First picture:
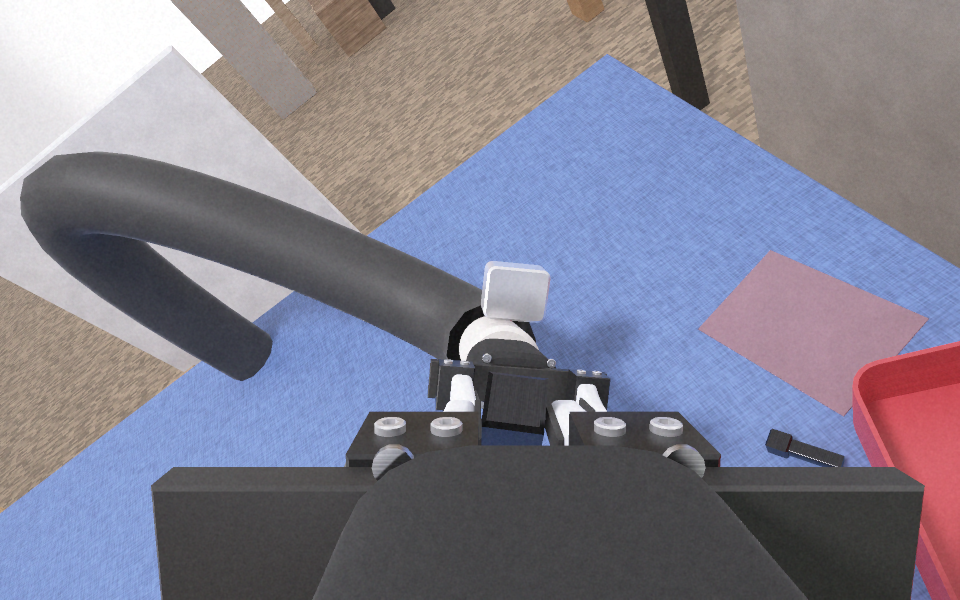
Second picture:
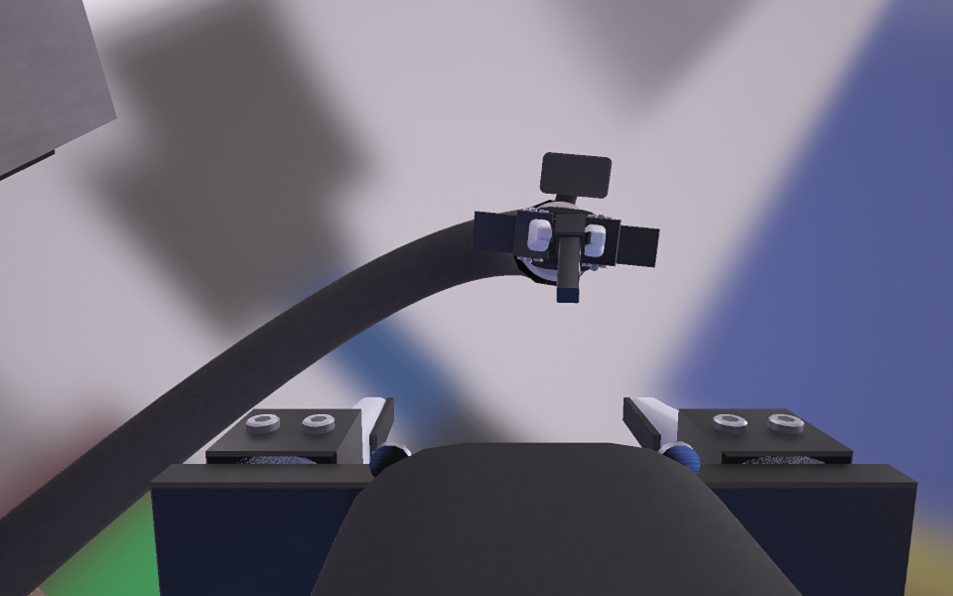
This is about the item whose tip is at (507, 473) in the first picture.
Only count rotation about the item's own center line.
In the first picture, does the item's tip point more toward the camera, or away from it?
away
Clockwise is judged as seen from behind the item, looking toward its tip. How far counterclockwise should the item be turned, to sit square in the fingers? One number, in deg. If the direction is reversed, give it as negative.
8
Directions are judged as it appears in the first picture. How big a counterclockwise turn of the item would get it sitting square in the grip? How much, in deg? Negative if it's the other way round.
8
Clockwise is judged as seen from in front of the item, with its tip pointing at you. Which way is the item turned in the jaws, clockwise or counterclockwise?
counterclockwise
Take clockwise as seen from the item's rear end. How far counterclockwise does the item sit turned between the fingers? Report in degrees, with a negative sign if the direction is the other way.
-8
